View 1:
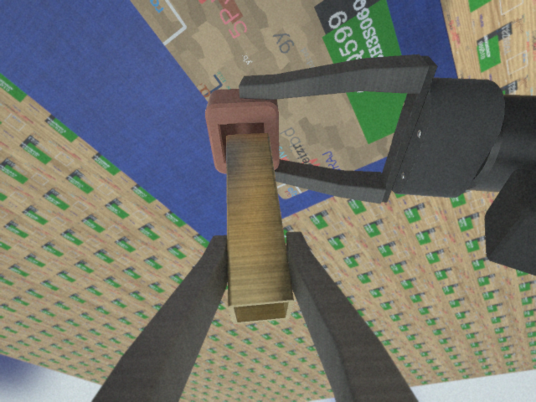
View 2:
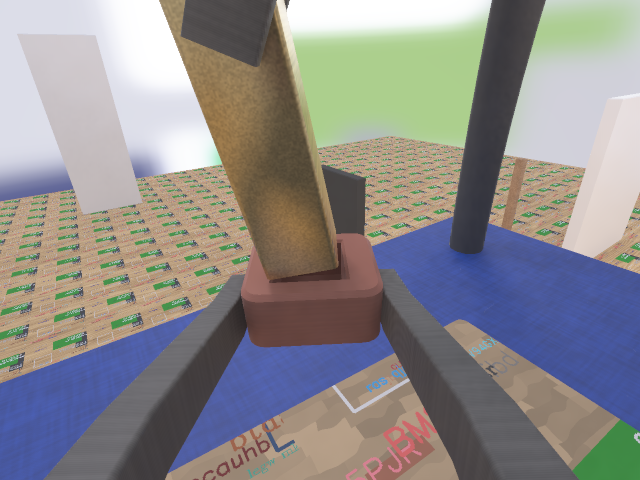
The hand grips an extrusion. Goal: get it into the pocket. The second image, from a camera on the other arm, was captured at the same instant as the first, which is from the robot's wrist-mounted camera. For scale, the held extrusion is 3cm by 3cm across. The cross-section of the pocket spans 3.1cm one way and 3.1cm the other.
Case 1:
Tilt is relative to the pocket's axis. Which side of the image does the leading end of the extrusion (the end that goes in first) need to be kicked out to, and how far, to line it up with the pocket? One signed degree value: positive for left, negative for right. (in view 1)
-4°

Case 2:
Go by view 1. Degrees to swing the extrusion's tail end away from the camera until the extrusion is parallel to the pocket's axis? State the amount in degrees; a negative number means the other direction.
-10

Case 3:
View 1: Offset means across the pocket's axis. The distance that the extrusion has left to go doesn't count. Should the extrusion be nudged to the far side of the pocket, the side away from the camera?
No

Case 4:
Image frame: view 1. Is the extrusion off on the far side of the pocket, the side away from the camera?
Yes

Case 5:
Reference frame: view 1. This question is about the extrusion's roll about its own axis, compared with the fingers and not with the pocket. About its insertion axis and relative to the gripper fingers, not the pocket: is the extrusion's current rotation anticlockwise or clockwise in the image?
clockwise

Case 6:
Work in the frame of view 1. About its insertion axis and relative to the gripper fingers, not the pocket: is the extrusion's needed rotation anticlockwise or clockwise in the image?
anticlockwise
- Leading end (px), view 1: [248, 150]
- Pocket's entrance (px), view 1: [243, 143]
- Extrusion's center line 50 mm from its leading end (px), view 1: [252, 205]
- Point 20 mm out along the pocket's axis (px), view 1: [242, 159]
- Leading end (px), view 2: [303, 252]
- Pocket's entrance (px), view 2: [309, 259]
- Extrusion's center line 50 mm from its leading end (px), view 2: [270, 141]
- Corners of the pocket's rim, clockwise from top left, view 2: [277, 243], [340, 240], [346, 277], [272, 281]
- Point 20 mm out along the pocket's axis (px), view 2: [307, 219]
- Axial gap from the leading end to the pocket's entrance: 5.6 mm
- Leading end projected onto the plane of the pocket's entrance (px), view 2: [304, 263]
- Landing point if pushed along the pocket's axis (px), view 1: [248, 146]
